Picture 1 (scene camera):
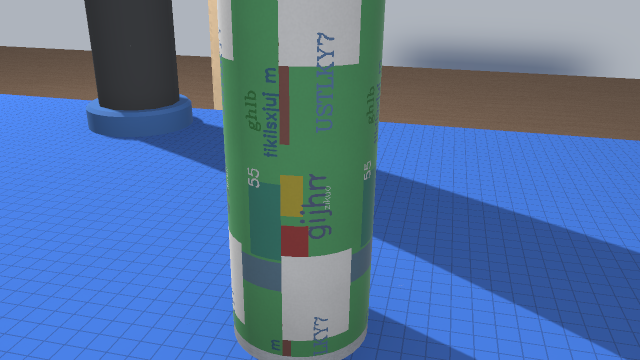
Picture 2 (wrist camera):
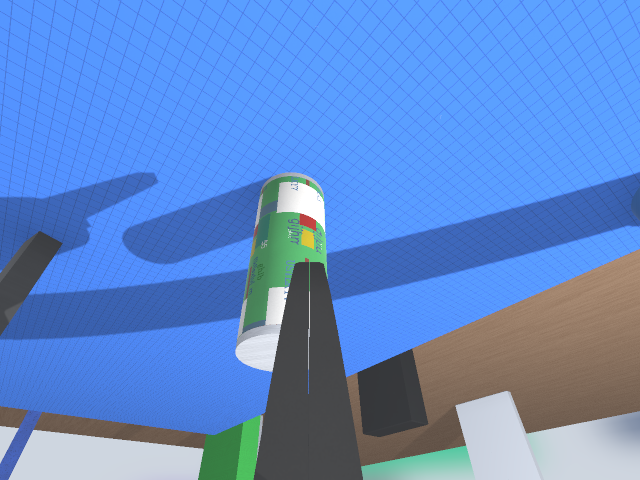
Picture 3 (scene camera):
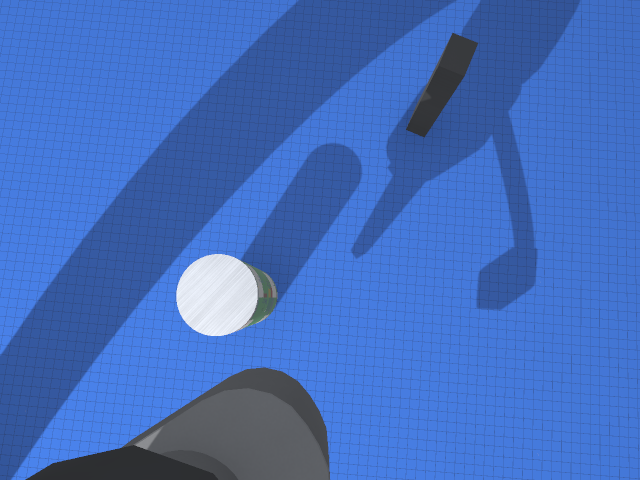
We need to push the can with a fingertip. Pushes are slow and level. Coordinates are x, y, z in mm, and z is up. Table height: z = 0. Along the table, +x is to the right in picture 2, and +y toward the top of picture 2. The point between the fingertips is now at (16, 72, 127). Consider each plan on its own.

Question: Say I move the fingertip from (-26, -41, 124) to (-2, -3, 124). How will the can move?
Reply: It starts to tip over.

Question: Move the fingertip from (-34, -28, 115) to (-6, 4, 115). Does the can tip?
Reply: Yes
